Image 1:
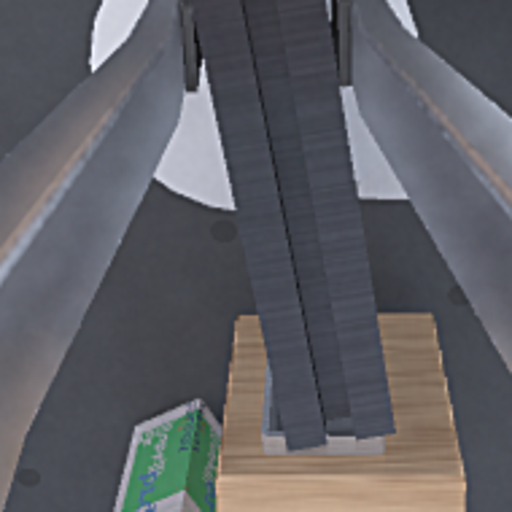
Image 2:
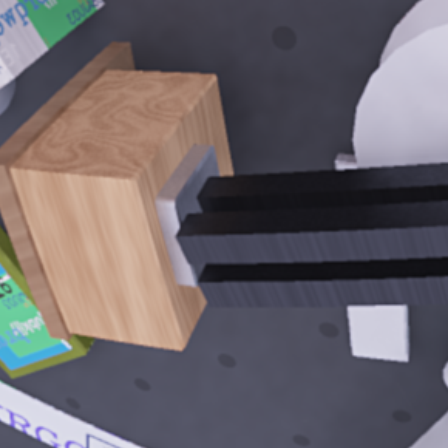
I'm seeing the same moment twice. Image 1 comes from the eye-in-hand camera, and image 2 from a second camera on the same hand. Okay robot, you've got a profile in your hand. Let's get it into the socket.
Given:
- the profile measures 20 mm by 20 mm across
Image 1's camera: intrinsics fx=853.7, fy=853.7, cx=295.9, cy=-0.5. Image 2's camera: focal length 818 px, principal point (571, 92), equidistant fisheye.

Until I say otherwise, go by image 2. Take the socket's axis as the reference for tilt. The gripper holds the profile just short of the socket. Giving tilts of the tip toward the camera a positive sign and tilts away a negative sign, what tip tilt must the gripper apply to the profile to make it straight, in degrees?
+5°
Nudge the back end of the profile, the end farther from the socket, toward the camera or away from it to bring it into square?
Away from it
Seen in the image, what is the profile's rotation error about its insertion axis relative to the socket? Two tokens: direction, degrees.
anticlockwise 4
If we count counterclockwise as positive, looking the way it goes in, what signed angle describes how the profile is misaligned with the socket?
4°
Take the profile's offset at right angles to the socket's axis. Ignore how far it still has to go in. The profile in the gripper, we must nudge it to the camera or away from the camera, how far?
Away from the camera, 2.8 mm.
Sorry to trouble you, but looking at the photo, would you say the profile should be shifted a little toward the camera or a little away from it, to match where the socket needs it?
away
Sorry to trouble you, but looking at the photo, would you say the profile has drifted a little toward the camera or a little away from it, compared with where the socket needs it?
toward
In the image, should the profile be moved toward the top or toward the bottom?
Top
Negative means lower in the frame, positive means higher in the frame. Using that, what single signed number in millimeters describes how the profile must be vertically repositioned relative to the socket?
+5.6 mm
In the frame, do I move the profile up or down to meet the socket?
up
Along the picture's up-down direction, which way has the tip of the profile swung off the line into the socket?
Downward
